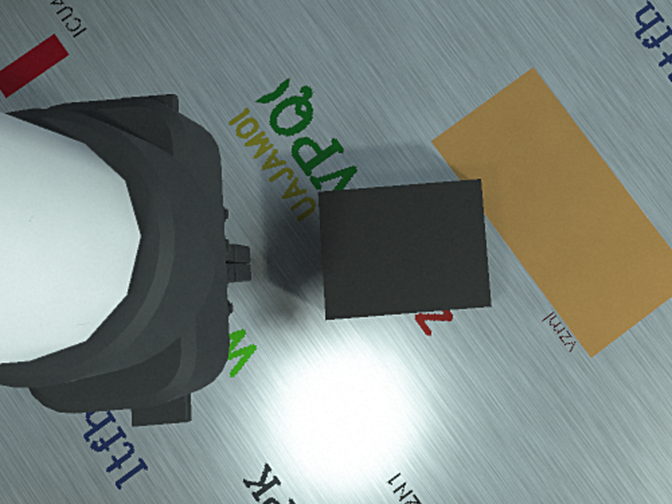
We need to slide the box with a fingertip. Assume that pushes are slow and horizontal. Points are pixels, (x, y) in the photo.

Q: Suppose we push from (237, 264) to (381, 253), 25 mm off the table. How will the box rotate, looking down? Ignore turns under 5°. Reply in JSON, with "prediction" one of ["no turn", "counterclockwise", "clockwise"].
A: {"prediction": "no turn"}

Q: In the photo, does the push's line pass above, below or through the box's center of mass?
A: Through it

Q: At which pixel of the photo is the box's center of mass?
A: (406, 250)

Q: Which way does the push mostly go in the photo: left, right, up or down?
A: right
